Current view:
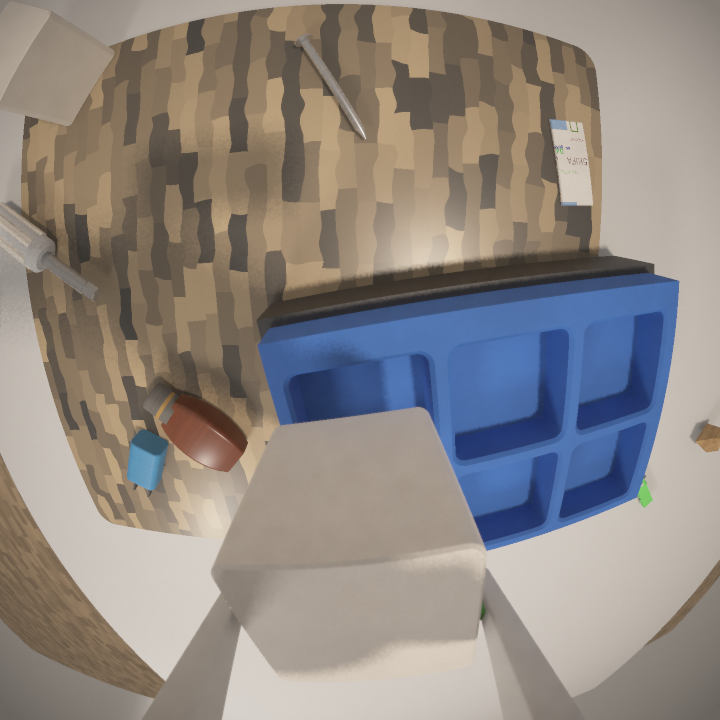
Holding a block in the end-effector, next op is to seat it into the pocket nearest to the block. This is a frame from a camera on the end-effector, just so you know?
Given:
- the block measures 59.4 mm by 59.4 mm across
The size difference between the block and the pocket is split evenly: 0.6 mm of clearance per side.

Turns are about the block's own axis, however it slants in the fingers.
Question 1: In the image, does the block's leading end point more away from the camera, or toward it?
away
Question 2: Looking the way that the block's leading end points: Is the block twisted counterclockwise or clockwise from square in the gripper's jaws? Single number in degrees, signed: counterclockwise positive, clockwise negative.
+8
